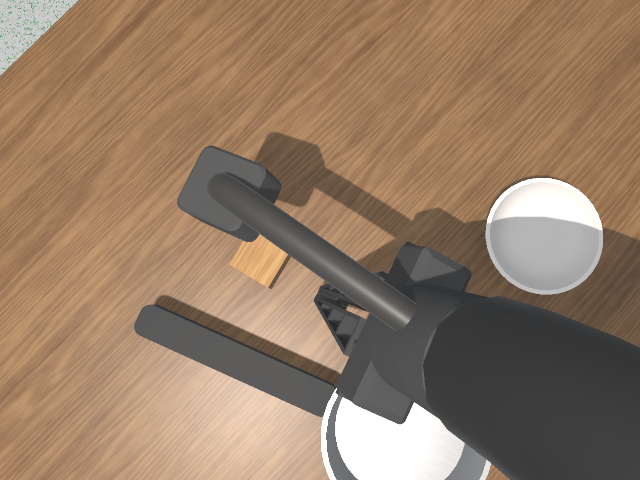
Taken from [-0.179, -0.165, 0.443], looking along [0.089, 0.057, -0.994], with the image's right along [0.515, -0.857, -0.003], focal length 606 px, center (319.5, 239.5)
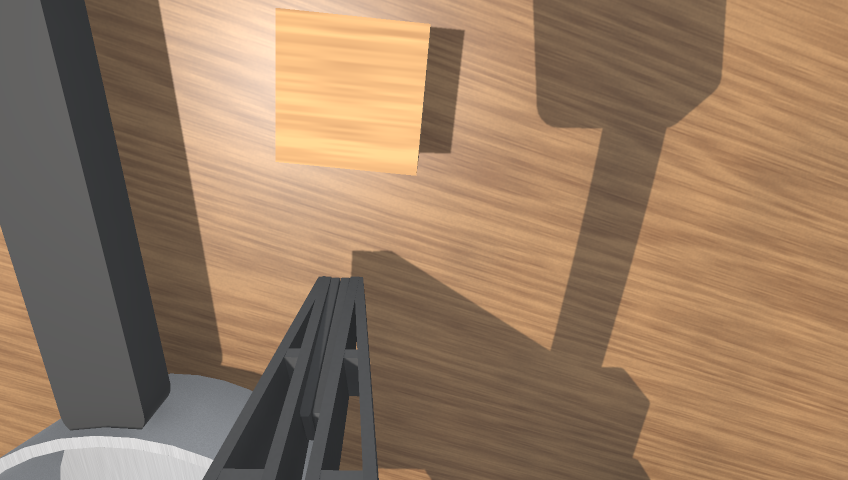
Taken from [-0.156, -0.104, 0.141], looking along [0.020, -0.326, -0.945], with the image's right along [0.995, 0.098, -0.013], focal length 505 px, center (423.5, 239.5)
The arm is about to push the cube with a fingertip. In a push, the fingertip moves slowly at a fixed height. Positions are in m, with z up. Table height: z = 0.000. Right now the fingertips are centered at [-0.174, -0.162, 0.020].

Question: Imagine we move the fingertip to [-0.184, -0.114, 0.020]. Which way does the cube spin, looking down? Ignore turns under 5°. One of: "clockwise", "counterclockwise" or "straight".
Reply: clockwise

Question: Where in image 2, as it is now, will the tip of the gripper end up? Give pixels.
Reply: [307, 98]

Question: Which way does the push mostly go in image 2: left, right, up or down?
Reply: up

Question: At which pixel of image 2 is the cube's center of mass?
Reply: [359, 92]

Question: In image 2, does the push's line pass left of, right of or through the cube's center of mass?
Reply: Left of it
